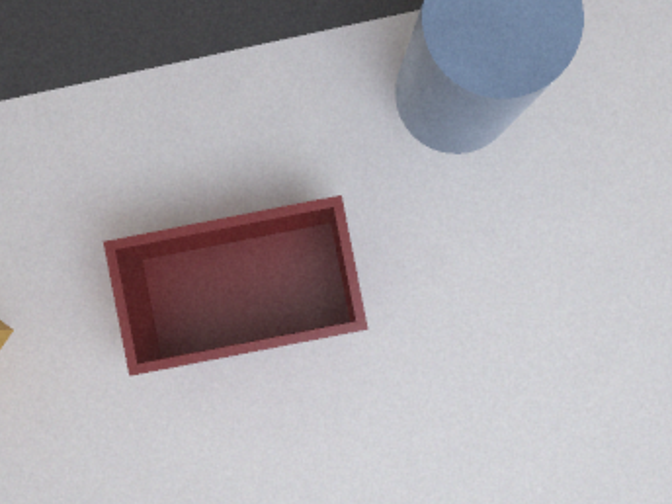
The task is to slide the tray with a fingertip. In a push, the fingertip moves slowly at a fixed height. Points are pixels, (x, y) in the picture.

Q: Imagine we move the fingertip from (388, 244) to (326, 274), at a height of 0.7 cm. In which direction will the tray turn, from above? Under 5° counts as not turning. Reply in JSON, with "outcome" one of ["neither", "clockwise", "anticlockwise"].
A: {"outcome": "neither"}
